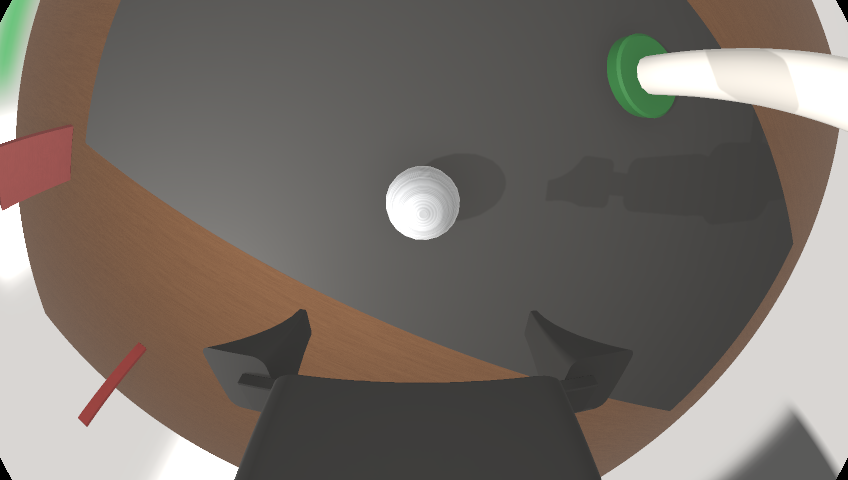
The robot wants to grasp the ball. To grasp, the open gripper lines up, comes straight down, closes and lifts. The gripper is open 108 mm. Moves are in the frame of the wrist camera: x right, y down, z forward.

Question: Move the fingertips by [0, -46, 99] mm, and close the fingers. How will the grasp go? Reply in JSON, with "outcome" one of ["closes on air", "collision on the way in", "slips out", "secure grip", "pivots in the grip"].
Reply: {"outcome": "slips out"}

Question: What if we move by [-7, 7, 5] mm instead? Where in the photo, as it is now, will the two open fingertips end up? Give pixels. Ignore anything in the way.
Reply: [301, 329] and [509, 333]

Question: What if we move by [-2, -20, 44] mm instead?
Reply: [329, 271] and [501, 272]

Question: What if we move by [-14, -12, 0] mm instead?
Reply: [283, 296] and [501, 300]

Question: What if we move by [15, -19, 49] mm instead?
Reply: [357, 273] and [524, 273]

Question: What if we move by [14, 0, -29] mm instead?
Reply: [315, 342] and [579, 337]

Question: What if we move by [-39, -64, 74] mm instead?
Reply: [297, 208] and [440, 207]

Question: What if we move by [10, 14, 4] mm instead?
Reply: [332, 345] and [539, 344]

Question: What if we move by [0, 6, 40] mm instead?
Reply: [333, 313] and [505, 314]
